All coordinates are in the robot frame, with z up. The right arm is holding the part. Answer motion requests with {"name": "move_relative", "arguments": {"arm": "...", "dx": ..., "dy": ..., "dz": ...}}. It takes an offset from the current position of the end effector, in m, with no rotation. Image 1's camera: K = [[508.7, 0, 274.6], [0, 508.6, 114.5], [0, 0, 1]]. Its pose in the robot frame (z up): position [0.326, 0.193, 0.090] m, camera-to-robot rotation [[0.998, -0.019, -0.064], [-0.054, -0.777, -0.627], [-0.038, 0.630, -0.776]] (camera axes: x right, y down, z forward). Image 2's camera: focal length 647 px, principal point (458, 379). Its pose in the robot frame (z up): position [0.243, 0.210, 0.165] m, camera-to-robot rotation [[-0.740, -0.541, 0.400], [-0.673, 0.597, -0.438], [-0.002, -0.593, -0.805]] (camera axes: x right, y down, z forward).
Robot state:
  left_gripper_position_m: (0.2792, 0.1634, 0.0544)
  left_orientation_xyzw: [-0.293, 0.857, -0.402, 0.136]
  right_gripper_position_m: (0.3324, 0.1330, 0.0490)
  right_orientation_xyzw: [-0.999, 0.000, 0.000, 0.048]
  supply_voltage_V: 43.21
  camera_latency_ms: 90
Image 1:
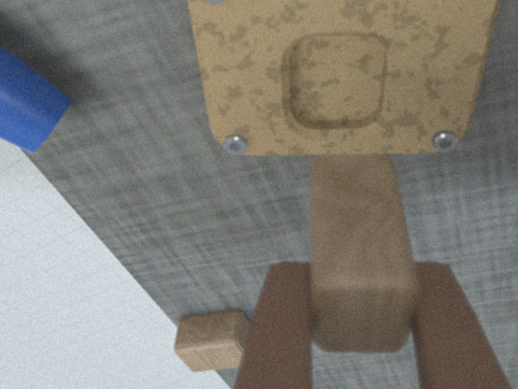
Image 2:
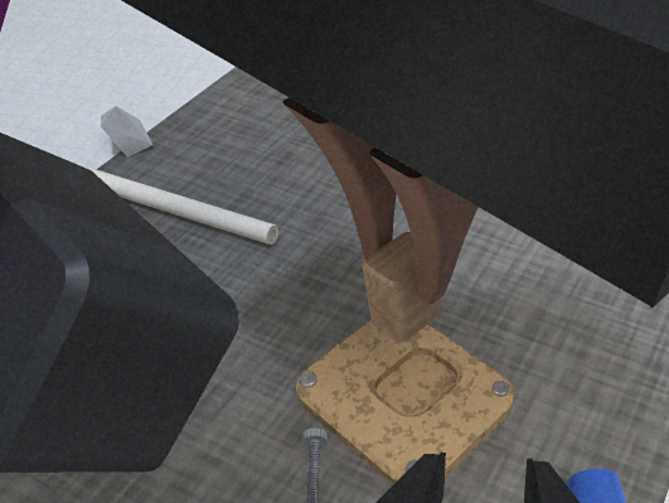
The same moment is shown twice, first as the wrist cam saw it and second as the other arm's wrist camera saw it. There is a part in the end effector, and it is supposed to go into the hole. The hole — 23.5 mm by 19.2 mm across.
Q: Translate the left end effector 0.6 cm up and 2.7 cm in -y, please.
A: {"name": "move_relative", "arguments": {"arm": "left", "dx": 0.0000, "dy": -0.0270, "dz": 0.0060}}
